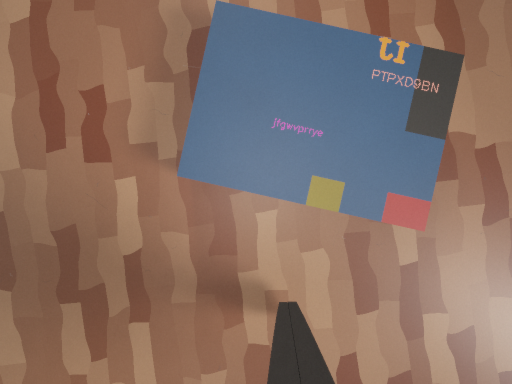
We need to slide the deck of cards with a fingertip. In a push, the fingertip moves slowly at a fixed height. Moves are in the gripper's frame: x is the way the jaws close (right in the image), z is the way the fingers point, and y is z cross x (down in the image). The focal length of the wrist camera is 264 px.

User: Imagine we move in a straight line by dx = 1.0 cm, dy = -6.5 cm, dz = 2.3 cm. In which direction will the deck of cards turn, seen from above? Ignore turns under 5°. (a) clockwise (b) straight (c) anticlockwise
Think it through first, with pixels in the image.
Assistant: The push goes from (287, 311) to (308, 154).
In the image, it goes mostly up.
The center of mass is at (314, 122).
The push's line passes through the center of mass.
Pushing up, through the center of mass, slides it with almost no turn.
Answer: b

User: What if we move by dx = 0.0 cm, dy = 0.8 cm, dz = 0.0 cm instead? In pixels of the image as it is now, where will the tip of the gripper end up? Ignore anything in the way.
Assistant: (286, 325)
